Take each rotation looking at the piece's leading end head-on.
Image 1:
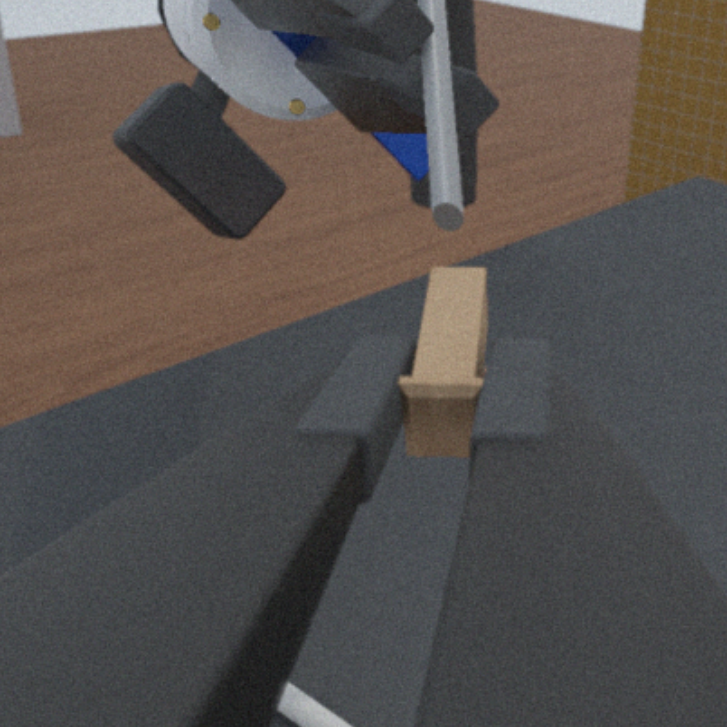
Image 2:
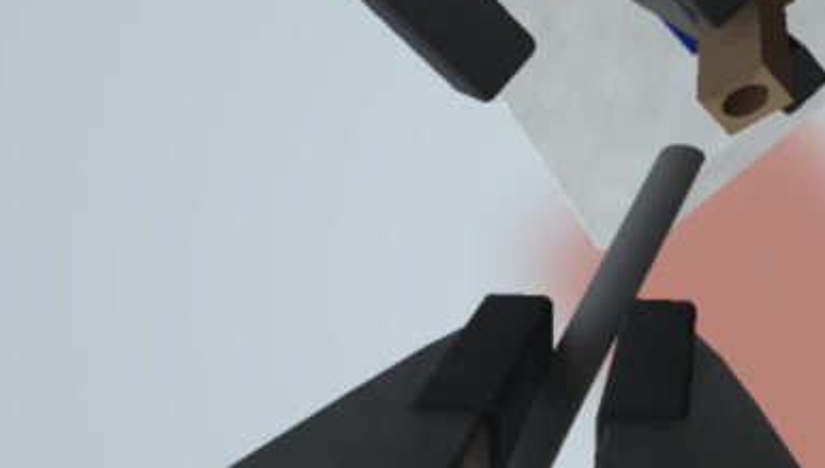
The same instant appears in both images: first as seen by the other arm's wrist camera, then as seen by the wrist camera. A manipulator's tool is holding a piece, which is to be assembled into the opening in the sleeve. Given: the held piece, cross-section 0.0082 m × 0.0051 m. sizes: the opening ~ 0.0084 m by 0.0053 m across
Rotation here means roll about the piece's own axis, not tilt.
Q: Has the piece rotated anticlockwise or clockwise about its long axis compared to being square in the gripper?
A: clockwise
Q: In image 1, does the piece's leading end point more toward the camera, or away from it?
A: toward
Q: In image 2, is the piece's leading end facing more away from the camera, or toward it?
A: away
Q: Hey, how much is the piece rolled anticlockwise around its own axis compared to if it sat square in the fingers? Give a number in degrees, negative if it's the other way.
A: -27.3
